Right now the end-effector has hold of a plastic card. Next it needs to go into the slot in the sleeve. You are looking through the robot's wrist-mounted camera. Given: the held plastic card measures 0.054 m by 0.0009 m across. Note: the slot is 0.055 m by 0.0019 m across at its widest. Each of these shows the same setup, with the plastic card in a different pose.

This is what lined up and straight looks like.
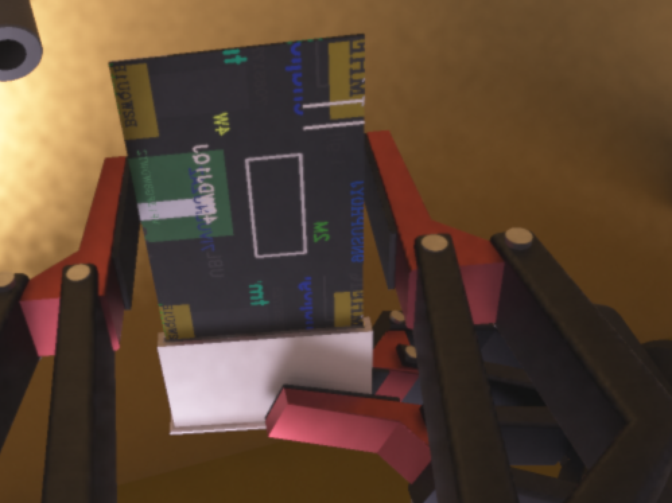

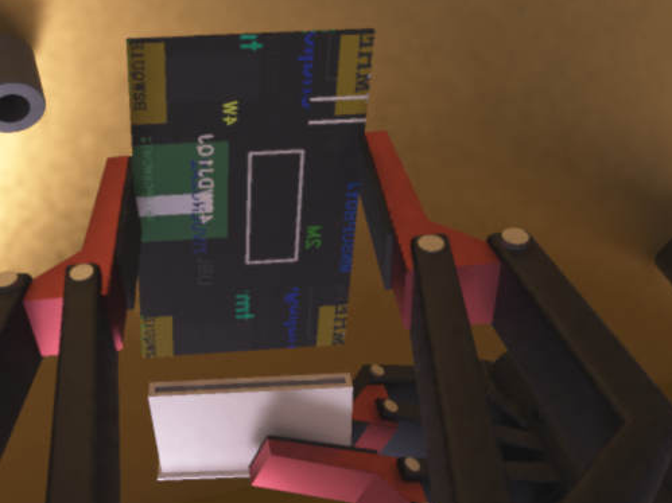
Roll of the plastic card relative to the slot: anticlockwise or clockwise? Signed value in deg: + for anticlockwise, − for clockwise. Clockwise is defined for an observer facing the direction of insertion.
7

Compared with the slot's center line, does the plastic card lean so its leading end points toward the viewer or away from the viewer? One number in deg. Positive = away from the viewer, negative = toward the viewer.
-7

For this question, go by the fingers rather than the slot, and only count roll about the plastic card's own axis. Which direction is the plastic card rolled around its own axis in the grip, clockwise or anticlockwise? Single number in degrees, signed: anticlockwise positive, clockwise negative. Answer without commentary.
7

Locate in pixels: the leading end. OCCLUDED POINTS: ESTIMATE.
[243, 350]

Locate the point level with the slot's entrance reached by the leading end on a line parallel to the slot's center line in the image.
[248, 405]

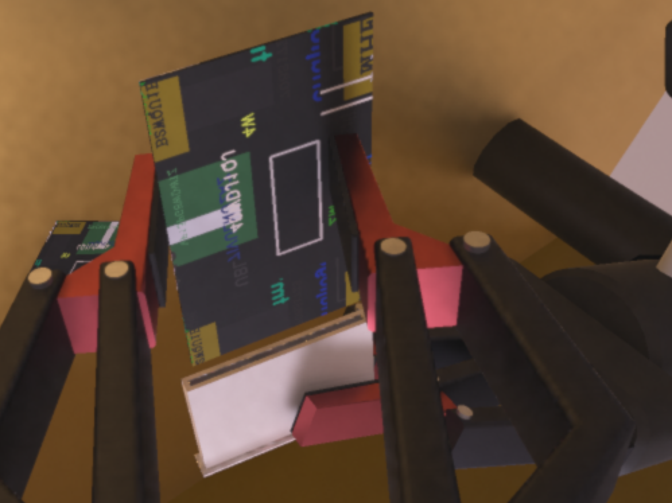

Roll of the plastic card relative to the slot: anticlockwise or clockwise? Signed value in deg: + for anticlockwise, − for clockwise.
2

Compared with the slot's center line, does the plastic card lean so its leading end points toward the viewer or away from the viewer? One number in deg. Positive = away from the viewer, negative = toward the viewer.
2

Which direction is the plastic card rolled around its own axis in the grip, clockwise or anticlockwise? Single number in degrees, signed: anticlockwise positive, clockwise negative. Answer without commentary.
23

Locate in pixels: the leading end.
[282, 330]

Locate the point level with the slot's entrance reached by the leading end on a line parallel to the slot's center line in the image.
[287, 364]

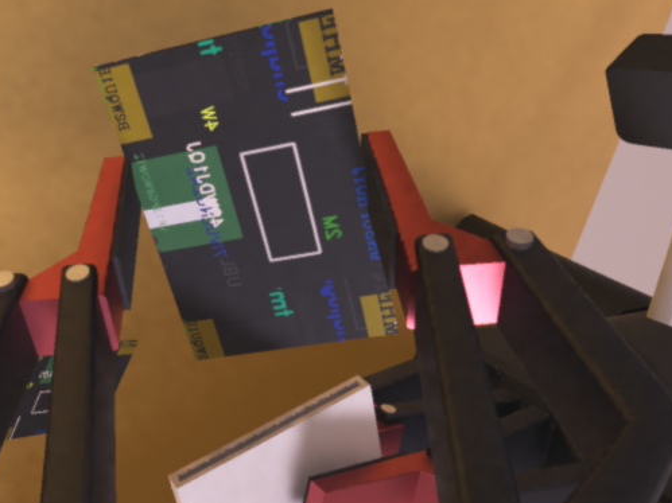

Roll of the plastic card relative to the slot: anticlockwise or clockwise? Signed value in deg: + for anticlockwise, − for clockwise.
-34

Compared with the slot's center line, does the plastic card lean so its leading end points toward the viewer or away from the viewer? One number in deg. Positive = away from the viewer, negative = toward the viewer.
1

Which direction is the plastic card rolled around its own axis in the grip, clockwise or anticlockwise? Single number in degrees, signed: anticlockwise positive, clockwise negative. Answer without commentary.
-6

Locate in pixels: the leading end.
[294, 346]

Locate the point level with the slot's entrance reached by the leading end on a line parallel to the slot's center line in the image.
[303, 393]

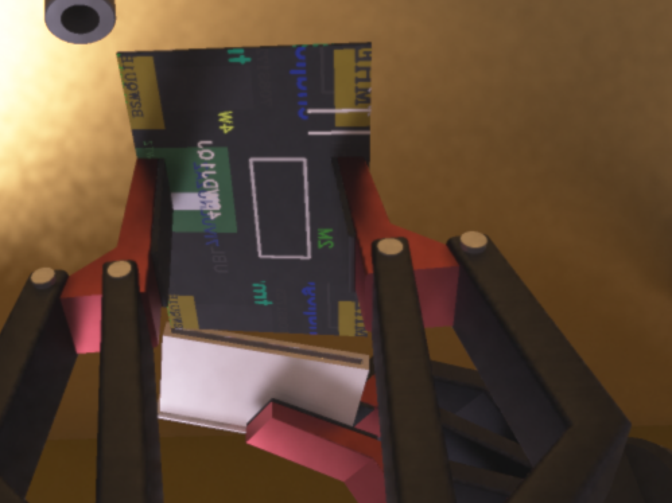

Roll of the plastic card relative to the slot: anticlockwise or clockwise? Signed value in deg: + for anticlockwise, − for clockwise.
0

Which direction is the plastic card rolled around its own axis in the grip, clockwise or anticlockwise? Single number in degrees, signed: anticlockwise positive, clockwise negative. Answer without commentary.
-9

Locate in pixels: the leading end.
[266, 331]

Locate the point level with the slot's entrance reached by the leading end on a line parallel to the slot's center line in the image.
[263, 354]

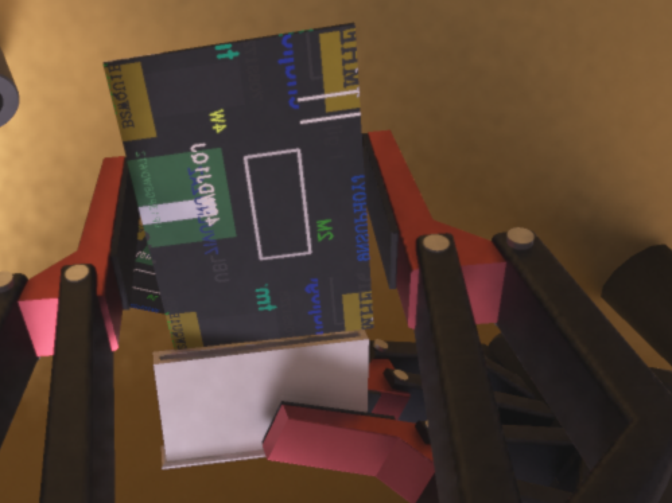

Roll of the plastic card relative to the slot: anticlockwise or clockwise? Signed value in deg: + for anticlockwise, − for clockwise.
-6

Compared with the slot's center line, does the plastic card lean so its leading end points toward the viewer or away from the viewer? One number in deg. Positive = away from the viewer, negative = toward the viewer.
6

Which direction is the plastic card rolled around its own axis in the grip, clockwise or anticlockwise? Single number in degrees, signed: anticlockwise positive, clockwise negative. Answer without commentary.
0

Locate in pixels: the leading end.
[272, 338]

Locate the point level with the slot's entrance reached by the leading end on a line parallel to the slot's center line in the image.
[272, 345]

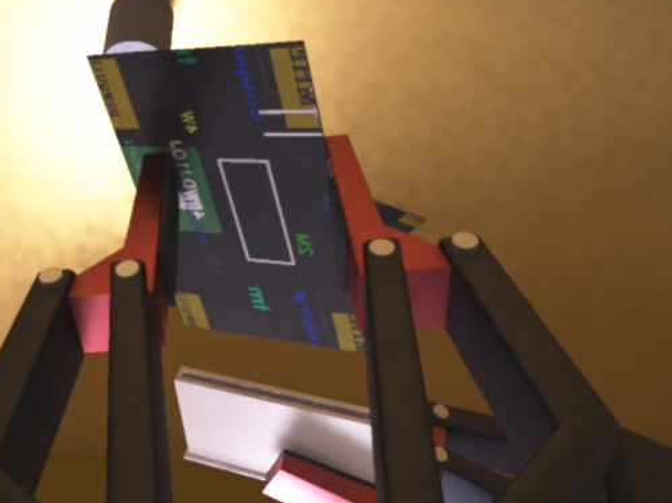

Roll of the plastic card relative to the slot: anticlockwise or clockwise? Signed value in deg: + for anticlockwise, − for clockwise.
-5

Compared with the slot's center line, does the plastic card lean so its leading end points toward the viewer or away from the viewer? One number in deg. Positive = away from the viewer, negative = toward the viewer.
-4

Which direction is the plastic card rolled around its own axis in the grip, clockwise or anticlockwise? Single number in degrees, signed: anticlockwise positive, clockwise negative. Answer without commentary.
-26

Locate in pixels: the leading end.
[272, 337]

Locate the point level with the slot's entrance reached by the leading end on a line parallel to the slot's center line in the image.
[276, 382]

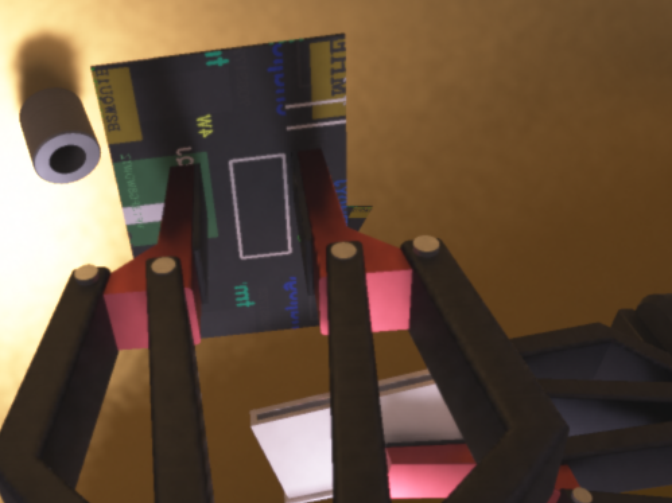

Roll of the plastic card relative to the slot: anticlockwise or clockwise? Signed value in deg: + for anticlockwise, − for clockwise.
2

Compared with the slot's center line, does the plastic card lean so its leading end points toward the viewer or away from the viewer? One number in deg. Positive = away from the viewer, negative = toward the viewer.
5

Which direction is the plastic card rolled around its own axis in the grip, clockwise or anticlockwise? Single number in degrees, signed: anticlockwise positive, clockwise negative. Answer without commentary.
2

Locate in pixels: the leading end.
[249, 332]

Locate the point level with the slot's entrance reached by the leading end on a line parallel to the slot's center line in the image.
[273, 383]
